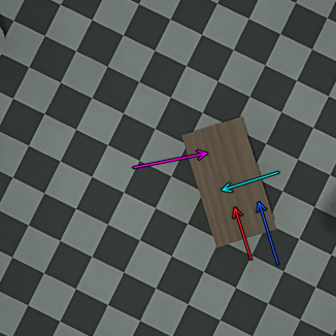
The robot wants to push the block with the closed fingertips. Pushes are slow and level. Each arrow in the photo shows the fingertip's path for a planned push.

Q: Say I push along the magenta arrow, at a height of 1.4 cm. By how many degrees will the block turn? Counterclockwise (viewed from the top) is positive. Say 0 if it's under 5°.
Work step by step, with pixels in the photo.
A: The push goes from (133, 167) to (206, 153).
In the photo, it goes mostly right.
The center of mass is at (227, 181).
The push's line passes above the center of mass.
Pushing right, above the center of mass, turns it clockwise.
Answer: -25
